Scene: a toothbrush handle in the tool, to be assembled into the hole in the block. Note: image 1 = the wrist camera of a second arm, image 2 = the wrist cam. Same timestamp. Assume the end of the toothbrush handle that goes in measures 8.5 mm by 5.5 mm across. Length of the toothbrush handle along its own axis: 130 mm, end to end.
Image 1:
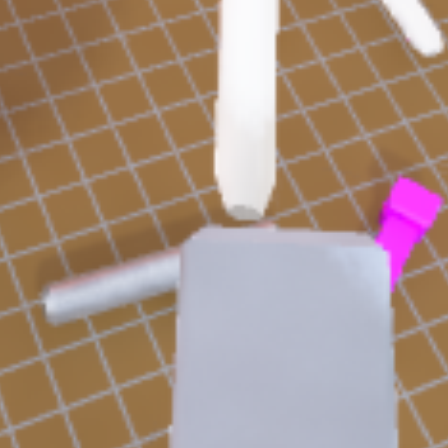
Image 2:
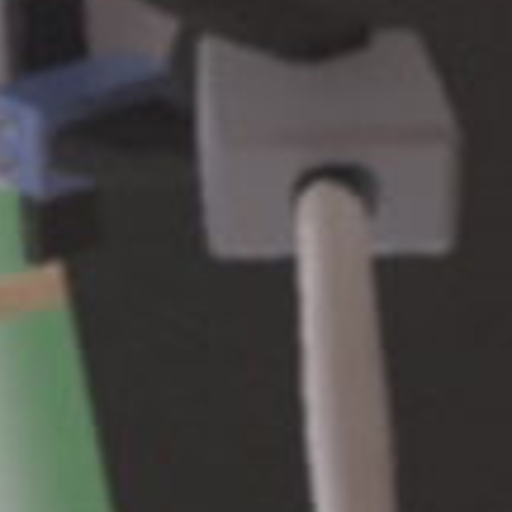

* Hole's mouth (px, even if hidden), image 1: [276, 284]
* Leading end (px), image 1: [243, 213]
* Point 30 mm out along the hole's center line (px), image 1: [278, 35]
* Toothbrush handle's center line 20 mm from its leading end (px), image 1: [248, 43]
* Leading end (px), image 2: [329, 195]
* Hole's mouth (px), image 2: [337, 195]
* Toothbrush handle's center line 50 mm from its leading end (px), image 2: [349, 425]
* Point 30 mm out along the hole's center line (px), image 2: [367, 313]
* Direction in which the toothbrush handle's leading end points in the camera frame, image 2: [0.01, -0.33, 0.94]
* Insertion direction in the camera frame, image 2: [-0.07, -0.33, 0.94]
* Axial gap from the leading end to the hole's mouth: 7 mm
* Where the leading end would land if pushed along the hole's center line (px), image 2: [323, 171]
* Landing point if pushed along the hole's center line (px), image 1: [242, 276]
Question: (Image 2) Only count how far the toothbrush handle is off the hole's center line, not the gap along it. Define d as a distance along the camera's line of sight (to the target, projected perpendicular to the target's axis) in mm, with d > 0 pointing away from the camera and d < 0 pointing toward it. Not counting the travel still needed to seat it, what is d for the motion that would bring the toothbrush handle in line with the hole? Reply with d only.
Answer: 4
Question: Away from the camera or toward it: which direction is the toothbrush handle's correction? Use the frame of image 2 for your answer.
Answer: Away from the camera.
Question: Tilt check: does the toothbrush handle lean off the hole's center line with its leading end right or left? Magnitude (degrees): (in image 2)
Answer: Right, 4 degrees
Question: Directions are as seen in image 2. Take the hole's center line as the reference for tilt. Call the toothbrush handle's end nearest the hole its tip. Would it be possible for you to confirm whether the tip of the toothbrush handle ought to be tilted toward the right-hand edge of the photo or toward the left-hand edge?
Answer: It ought to be tilted toward the left-hand edge.
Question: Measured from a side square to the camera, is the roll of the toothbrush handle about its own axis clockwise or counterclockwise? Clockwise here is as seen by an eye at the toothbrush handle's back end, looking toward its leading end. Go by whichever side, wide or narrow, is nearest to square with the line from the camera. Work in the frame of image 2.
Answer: Clockwise
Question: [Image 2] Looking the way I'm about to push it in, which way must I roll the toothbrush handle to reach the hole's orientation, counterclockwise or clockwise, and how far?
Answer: Counterclockwise, 19°.
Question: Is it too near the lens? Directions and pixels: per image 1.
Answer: Yes
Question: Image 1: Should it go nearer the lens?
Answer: No
